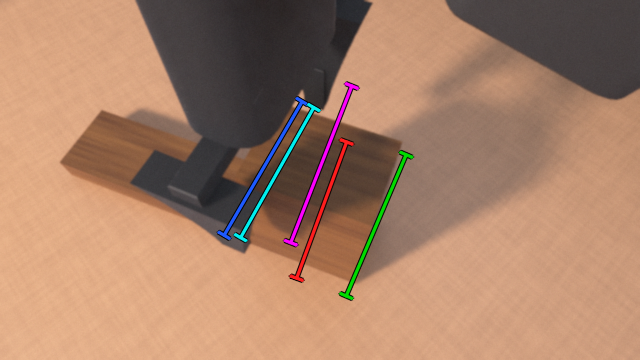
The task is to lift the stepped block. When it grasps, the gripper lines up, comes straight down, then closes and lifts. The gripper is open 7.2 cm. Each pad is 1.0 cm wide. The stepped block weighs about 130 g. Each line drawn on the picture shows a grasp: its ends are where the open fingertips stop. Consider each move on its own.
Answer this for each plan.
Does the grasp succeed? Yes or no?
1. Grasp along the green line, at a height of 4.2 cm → Yes
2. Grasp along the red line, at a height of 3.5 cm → Yes
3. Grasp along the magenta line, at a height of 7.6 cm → No
